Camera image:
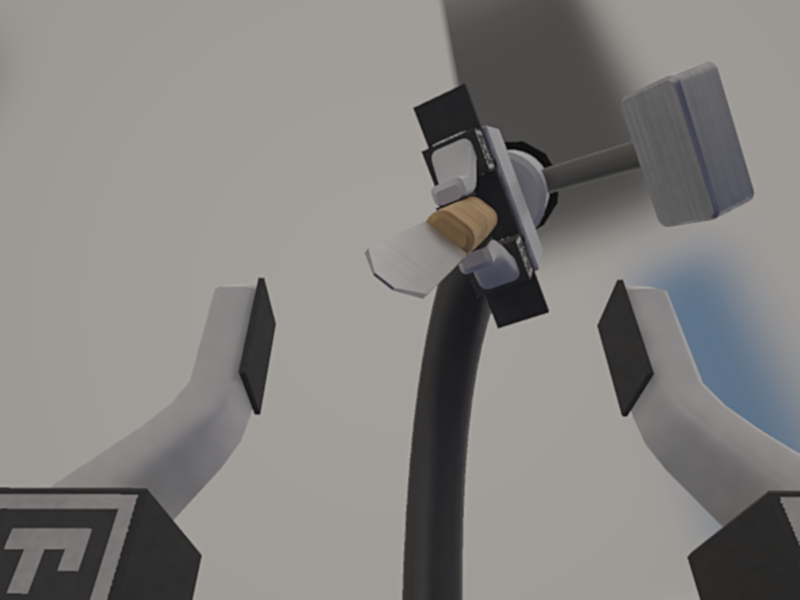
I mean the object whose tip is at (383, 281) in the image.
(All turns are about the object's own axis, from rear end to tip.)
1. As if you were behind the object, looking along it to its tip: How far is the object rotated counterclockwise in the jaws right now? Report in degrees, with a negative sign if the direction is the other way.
-32

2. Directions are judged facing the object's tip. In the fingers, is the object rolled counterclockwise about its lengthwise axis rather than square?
Yes

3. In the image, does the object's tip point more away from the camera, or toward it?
Toward
